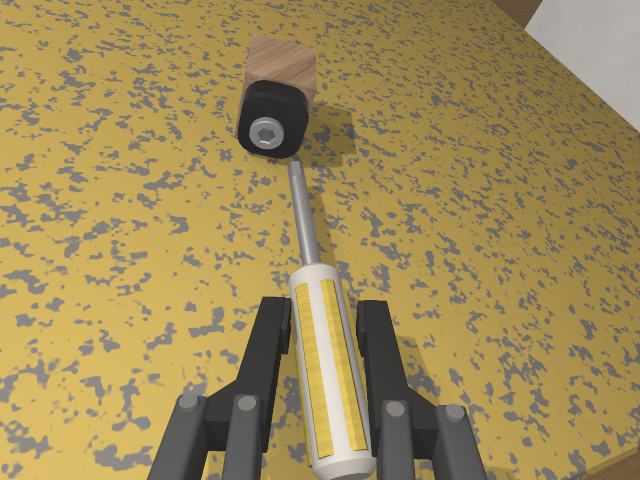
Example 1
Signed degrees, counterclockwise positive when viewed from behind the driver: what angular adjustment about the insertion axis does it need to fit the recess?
-16
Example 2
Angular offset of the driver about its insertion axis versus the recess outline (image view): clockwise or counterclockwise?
counterclockwise
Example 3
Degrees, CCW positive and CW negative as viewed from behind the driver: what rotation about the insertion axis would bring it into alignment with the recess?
-16°
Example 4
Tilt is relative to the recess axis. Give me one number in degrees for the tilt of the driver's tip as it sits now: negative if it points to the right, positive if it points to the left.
+8°
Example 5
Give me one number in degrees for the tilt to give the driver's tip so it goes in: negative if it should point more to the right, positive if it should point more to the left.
-8°
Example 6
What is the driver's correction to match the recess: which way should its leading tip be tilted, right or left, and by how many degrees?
Right, 8 degrees
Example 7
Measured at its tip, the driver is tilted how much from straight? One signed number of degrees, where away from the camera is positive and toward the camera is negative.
-2°
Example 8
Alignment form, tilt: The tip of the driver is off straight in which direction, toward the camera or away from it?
The tip is off straight by 2° toward the camera.
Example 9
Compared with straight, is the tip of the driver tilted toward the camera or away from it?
The tip is tilted 2° toward the camera.
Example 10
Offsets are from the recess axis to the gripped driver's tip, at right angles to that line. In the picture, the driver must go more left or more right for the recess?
More left
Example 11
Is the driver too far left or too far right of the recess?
right
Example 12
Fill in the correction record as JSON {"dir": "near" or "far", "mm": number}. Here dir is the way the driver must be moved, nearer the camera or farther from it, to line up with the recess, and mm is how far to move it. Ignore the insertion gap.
{"dir": "near", "mm": 6}
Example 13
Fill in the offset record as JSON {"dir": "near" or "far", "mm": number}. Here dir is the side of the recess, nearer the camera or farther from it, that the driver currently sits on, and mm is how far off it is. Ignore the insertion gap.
{"dir": "far", "mm": 6}
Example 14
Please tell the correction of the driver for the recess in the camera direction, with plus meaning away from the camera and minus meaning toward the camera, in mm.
-6 mm
